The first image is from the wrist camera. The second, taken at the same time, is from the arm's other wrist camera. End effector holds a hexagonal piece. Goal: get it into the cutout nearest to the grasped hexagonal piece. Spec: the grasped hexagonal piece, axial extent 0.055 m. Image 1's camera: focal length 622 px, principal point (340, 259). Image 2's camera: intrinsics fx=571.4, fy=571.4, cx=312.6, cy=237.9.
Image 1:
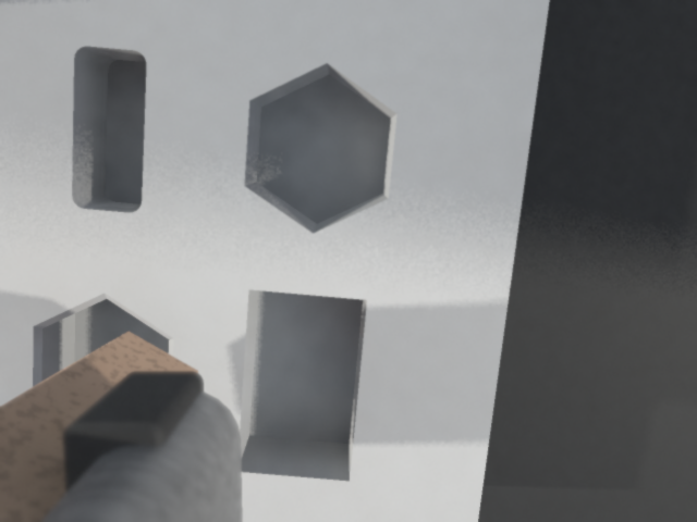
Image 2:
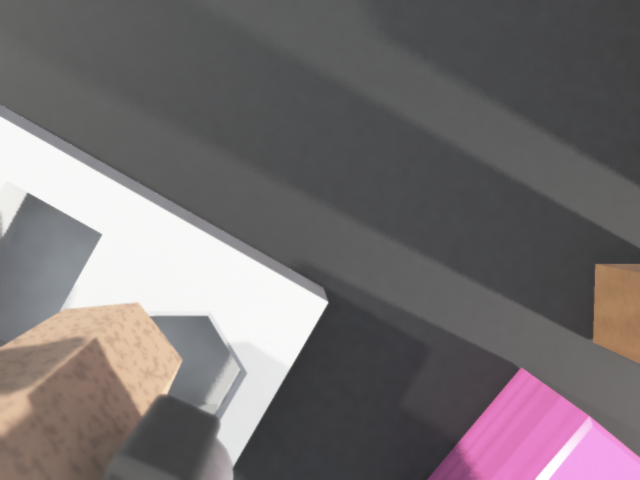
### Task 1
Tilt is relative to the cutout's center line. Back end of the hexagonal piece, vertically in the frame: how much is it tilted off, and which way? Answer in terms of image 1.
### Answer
4°, up
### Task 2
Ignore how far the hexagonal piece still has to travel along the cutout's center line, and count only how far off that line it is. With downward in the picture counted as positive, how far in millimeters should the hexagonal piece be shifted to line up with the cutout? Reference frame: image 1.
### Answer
-1.3 mm
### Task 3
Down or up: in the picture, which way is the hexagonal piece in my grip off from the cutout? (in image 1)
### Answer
down
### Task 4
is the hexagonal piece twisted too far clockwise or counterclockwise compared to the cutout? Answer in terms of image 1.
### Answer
counterclockwise
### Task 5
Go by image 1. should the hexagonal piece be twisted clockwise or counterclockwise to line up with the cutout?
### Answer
clockwise
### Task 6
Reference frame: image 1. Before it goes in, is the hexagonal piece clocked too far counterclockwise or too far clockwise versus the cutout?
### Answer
counterclockwise
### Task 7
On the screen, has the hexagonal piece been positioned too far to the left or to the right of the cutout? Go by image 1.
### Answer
It has been positioned too far to the right.
